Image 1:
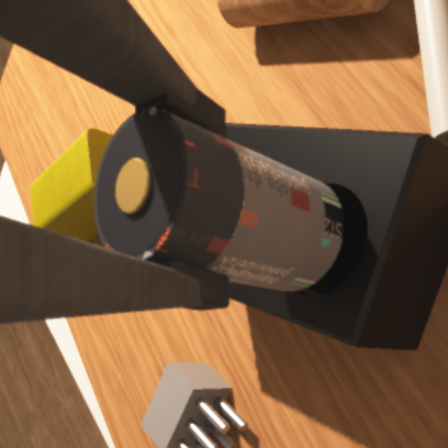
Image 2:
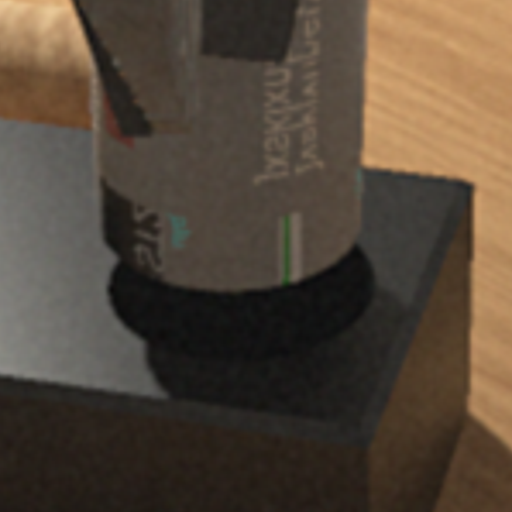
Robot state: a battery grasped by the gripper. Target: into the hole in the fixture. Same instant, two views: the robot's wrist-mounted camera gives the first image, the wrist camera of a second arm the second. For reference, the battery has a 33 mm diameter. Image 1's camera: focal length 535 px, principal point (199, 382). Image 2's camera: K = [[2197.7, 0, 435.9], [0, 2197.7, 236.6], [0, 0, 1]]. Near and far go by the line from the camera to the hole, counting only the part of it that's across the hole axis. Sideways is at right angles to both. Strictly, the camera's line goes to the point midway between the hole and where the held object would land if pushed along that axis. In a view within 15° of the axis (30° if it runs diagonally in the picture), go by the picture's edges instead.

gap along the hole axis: 9.9 mm
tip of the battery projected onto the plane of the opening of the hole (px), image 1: (314, 241)
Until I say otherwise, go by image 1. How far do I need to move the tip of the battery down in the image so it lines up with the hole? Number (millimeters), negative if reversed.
-0.6
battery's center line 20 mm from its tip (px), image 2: (229, 78)
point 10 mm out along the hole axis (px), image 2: (239, 216)
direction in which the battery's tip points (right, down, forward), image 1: [0.70, -0.02, 0.71]
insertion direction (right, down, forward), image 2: [-0.01, 0.84, 0.55]
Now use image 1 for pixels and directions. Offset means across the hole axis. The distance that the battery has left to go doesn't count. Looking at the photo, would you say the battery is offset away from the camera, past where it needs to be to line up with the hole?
Yes
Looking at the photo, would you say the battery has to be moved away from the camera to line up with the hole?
No
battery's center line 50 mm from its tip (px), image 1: (172, 198)
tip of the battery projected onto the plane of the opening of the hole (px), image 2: (232, 283)
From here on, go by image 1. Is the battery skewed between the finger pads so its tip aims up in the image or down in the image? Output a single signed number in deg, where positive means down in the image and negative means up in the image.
0.0
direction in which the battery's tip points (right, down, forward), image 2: [-0.05, 0.84, 0.54]
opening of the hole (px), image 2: (242, 282)
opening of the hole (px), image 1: (317, 240)
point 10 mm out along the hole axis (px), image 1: (298, 235)
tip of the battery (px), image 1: (295, 236)
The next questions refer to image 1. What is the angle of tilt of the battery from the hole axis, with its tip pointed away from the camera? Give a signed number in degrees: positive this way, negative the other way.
2.1
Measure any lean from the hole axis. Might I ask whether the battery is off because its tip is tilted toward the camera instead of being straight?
No
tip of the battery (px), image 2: (229, 218)
